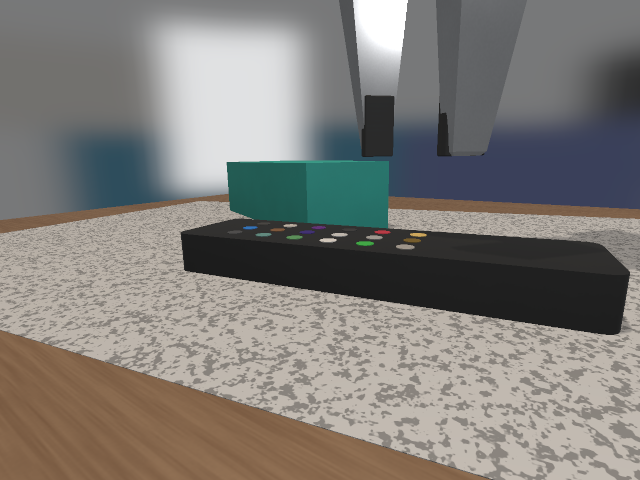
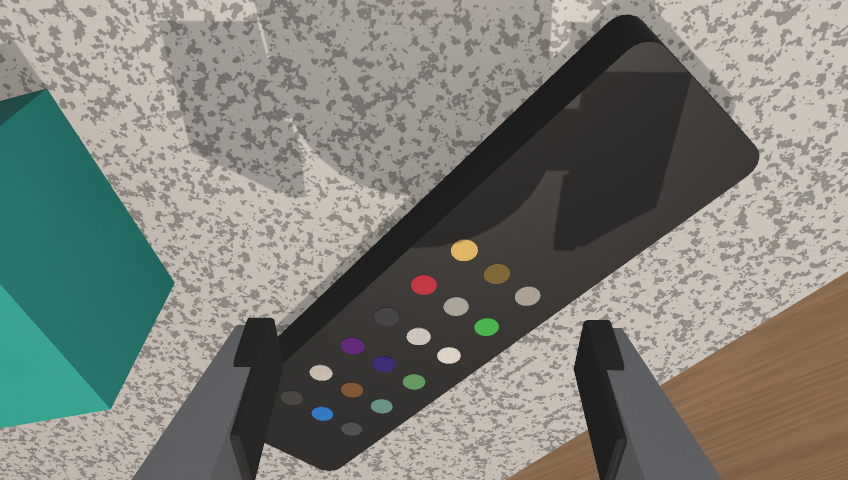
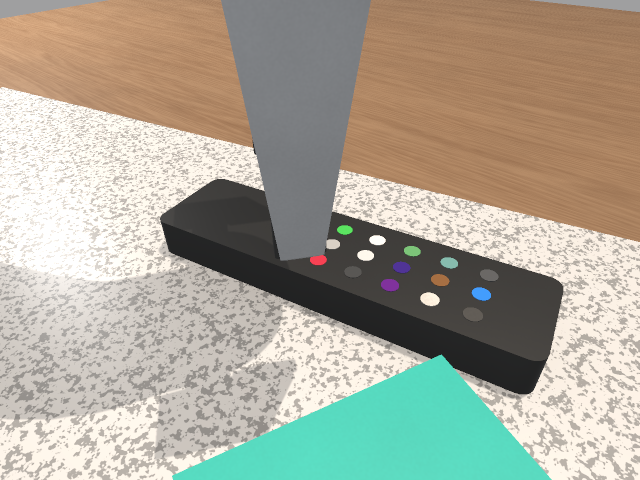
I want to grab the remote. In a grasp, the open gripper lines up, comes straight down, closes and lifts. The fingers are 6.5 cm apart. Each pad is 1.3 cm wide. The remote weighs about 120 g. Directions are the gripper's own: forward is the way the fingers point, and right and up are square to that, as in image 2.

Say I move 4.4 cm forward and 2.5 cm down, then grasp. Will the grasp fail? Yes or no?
Yes

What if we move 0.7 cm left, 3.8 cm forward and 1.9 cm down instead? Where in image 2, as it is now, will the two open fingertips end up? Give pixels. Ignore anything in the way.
(291, 291) and (519, 293)

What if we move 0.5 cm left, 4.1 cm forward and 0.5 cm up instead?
(288, 215) and (532, 216)

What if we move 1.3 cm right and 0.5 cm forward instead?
(340, 327) and (630, 329)

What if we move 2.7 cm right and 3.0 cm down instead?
(406, 428) and (669, 431)
